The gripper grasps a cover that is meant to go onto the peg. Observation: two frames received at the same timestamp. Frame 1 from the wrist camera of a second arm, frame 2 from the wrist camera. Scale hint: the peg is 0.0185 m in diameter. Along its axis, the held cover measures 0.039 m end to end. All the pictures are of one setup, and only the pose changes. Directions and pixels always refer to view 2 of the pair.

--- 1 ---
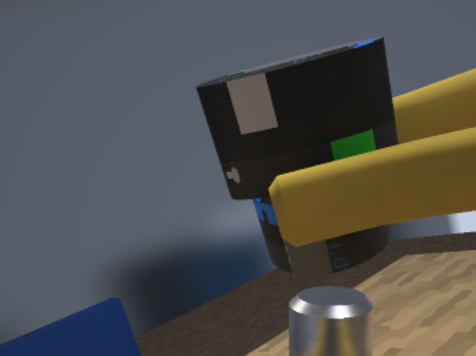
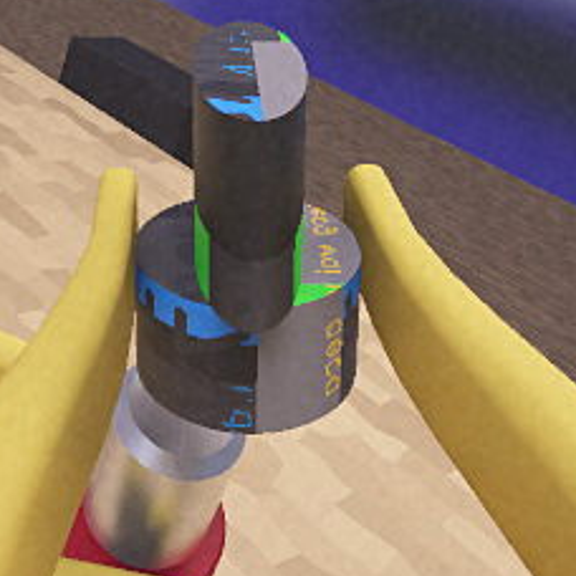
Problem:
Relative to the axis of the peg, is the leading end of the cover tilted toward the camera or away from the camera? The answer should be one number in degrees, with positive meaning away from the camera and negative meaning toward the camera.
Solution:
-9

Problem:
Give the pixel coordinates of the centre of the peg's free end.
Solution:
[183, 405]

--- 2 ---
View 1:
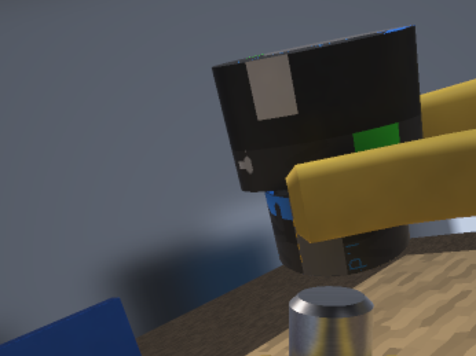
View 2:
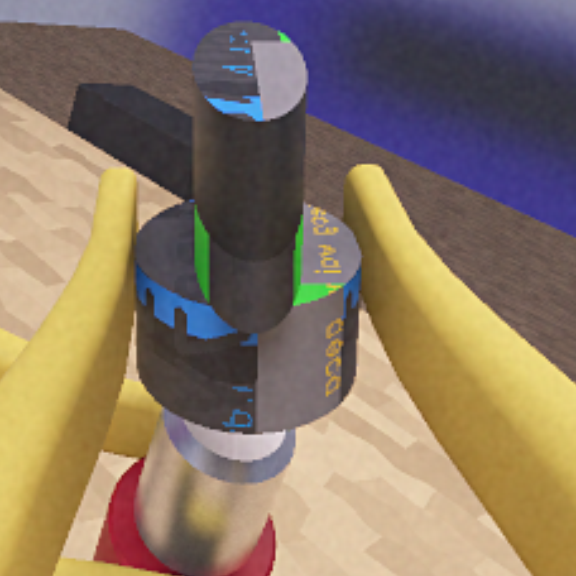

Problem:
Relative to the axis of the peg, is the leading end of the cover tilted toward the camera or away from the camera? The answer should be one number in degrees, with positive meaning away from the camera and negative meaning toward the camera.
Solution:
-7

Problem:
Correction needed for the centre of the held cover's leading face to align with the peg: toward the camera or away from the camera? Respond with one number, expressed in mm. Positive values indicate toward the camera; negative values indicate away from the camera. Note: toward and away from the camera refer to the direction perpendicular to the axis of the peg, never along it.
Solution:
-2.4

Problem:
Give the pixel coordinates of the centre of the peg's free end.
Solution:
[233, 411]

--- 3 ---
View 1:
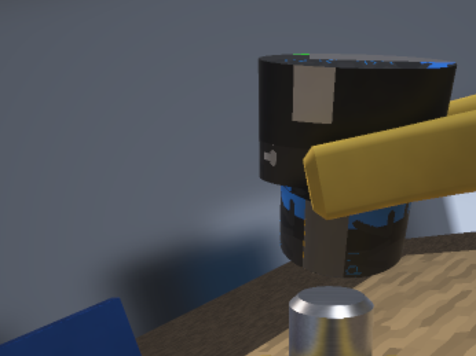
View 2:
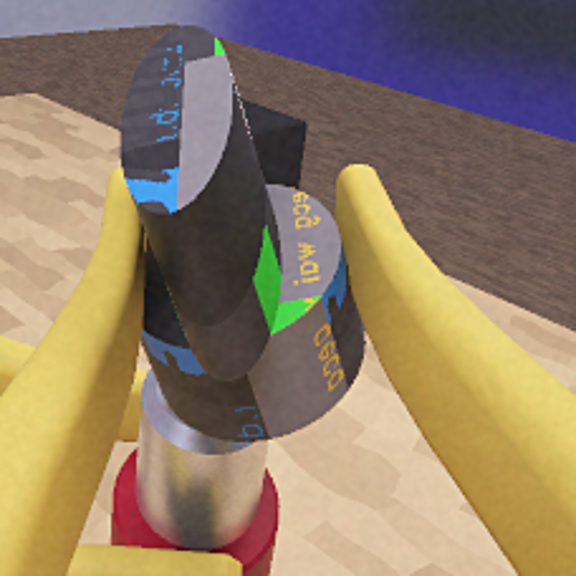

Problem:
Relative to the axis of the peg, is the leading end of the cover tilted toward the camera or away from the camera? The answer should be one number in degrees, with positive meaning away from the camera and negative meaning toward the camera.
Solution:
4

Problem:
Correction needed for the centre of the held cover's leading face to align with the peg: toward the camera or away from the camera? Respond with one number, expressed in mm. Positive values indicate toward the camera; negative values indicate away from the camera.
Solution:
-1.7

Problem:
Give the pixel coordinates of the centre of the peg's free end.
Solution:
[209, 386]

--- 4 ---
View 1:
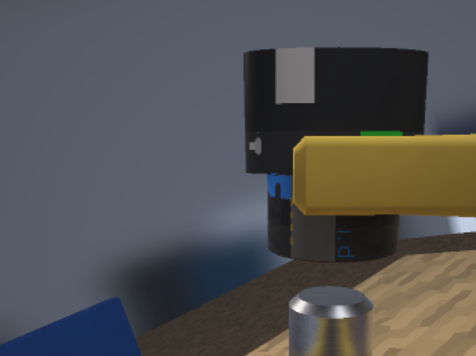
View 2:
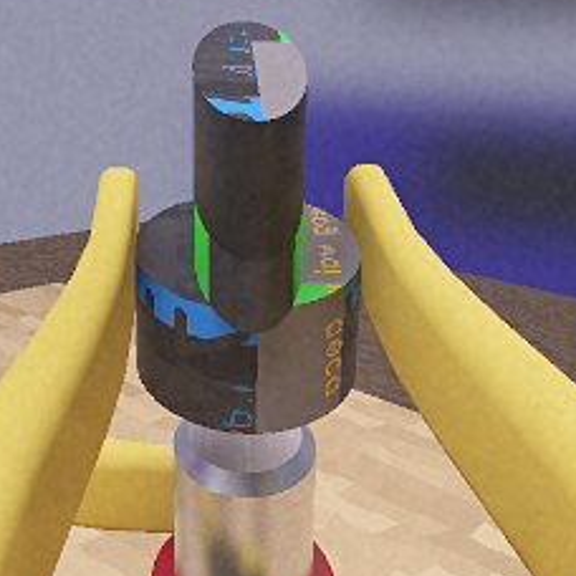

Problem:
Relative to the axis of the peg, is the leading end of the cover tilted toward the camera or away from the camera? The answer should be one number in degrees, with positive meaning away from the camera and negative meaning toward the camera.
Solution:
0

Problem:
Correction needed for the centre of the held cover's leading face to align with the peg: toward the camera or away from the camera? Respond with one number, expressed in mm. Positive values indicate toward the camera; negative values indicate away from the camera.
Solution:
0.0

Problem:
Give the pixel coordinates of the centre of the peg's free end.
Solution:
[244, 430]
